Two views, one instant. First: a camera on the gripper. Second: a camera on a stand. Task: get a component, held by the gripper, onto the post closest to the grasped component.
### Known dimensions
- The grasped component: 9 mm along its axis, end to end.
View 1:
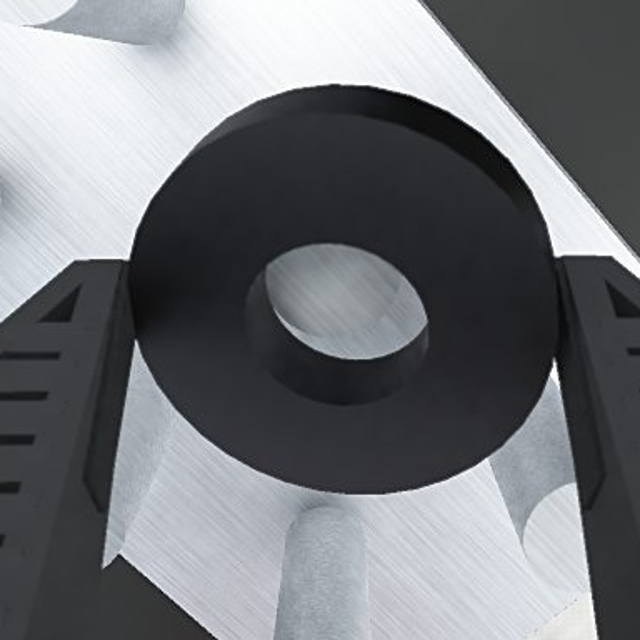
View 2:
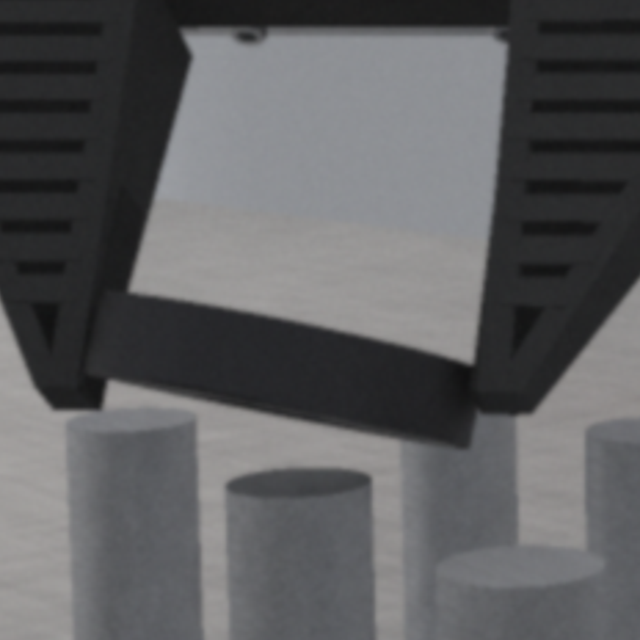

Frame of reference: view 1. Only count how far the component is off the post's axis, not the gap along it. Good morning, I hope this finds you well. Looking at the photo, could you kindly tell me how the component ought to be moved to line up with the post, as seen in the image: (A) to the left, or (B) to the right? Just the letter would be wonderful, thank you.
A
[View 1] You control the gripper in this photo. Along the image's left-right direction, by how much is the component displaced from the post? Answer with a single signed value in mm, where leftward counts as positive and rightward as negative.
-2.0 mm
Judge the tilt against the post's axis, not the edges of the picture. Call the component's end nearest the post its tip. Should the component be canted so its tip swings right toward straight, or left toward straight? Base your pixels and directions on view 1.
Left
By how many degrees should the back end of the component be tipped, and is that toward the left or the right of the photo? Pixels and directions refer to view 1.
10°, toward the right.
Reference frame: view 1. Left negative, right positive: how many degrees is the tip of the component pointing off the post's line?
10°
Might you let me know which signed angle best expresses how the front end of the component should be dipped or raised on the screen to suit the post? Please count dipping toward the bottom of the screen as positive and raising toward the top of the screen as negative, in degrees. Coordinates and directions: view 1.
+16°
